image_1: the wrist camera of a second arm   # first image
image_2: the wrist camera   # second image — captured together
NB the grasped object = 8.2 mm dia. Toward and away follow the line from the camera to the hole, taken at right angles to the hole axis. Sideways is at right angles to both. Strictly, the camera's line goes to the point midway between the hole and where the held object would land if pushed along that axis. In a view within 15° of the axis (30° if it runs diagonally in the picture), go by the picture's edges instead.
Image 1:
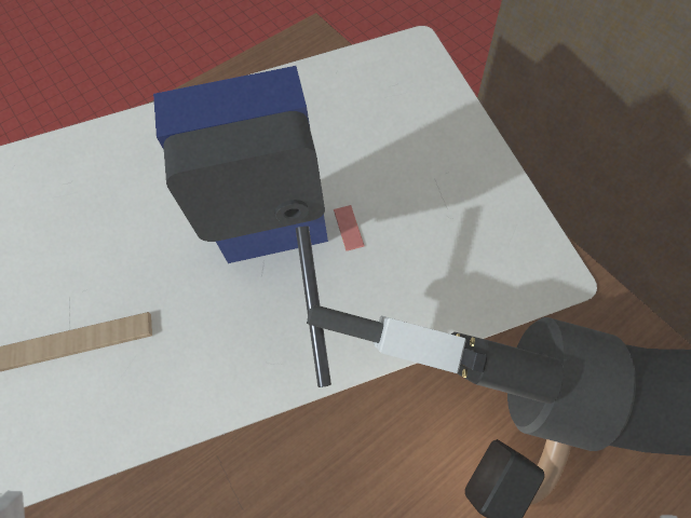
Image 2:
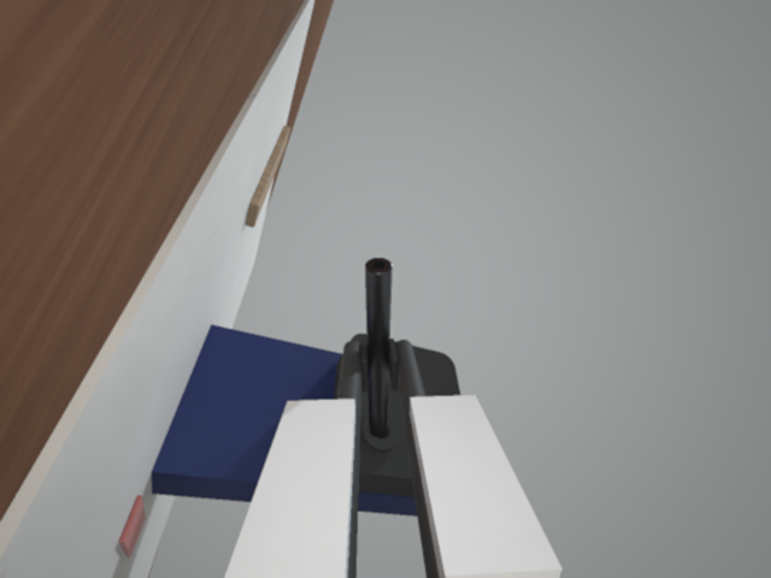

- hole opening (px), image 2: x=381, y=429
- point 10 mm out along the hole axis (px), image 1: x=295, y=227

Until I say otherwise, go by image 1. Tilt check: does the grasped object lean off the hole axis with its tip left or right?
right

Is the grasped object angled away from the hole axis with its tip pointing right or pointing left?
right

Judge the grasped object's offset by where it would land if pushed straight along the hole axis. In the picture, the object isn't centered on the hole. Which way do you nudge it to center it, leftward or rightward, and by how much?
Leftward, 4.1 mm

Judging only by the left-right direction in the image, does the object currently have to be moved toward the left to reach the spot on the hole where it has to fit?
Yes
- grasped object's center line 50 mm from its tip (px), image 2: x=378, y=361
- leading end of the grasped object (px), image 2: x=377, y=429
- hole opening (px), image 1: x=292, y=213
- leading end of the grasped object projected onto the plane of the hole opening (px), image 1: x=299, y=216

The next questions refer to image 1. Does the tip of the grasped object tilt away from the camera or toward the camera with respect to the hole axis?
toward

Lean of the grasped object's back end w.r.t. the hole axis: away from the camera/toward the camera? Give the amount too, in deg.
away, 23°

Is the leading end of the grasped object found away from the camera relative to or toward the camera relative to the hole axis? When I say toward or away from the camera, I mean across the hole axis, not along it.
away

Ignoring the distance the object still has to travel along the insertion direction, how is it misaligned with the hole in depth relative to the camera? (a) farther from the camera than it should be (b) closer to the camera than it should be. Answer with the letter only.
a
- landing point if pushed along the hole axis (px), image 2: x=371, y=435
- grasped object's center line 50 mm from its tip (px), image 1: x=313, y=309
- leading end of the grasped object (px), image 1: x=302, y=227
